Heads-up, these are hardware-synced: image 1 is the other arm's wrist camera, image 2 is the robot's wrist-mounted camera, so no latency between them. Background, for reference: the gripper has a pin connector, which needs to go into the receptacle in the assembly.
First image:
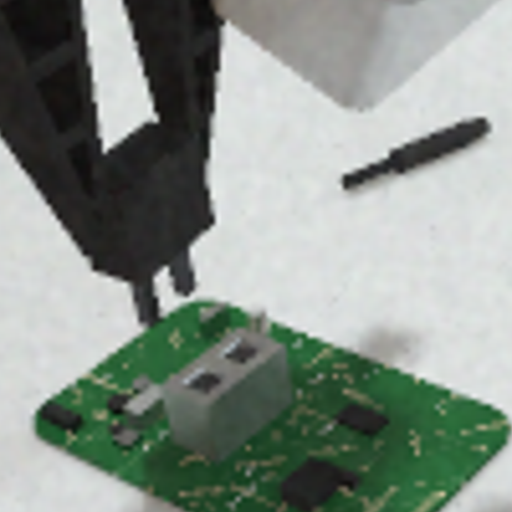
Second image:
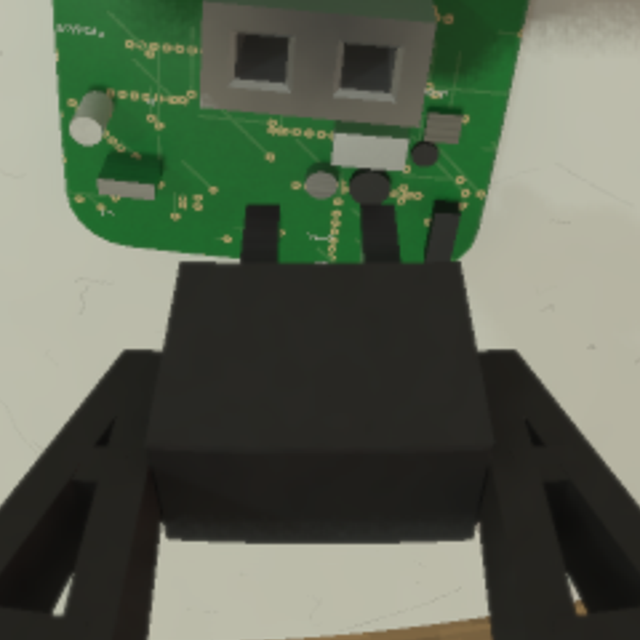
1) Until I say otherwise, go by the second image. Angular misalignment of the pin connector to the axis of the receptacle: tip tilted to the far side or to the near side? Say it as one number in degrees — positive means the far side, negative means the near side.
1
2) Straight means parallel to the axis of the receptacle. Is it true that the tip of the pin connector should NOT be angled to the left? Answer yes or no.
yes
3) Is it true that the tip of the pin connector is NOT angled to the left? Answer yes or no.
no
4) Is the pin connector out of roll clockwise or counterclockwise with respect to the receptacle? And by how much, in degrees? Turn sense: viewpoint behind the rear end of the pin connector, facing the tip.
counterclockwise, 5°
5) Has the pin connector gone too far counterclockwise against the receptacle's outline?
Yes
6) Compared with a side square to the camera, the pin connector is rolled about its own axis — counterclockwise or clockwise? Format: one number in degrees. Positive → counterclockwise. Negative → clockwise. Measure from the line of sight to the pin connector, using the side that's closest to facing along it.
0
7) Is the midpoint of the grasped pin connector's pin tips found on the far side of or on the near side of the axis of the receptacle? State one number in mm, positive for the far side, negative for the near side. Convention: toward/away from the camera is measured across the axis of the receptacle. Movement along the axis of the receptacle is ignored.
11
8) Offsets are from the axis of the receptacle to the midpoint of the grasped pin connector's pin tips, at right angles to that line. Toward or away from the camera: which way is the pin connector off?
Away from the camera
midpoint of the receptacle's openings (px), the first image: (223,365)
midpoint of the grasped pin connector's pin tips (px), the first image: (168,306)
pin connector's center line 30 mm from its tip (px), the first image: (139,183)
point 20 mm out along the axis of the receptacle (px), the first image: (207,287)
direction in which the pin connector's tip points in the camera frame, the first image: [0.07, 0.71, 0.70]
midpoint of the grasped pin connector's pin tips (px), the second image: (320,218)
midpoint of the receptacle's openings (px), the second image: (314,66)
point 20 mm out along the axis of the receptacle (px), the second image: (305,171)
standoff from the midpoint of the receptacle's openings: 13 mm
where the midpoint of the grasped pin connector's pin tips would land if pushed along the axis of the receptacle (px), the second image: (324,151)
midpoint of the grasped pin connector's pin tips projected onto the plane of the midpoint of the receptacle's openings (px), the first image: (179,354)
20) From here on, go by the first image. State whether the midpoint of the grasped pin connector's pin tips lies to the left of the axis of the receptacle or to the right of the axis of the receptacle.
left
